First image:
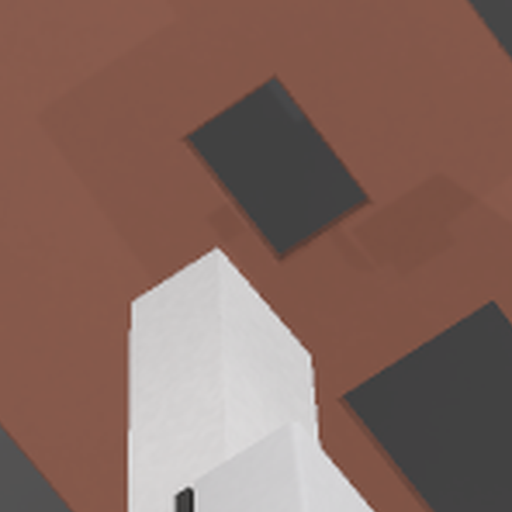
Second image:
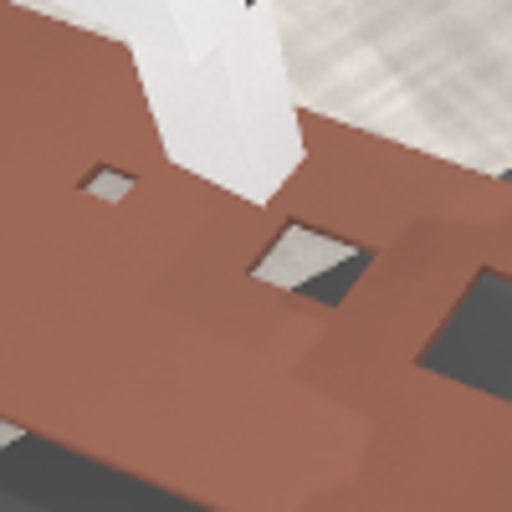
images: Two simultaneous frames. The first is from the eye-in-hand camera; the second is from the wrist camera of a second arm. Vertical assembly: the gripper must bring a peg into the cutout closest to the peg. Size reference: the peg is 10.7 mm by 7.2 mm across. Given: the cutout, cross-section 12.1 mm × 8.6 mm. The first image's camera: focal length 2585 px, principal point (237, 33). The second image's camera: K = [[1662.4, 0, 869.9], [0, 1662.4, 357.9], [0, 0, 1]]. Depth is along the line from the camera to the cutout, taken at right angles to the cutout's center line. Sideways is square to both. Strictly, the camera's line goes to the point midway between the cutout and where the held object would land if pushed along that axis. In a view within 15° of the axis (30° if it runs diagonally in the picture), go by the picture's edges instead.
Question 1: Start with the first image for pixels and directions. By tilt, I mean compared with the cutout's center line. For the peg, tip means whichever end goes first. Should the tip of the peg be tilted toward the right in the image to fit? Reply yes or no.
yes
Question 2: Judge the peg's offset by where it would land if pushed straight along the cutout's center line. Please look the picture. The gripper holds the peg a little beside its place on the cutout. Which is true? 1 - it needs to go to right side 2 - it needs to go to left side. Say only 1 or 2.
1
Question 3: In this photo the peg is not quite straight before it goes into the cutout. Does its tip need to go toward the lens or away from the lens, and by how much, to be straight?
Away from the lens, 7°
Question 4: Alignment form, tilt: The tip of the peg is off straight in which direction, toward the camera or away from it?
The tip is off straight by 7° toward the camera.
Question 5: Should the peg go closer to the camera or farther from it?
Closer
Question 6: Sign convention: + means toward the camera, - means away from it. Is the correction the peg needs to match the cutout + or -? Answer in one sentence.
The correction is +.
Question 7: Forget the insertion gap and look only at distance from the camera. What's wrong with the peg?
Too far from the camera.
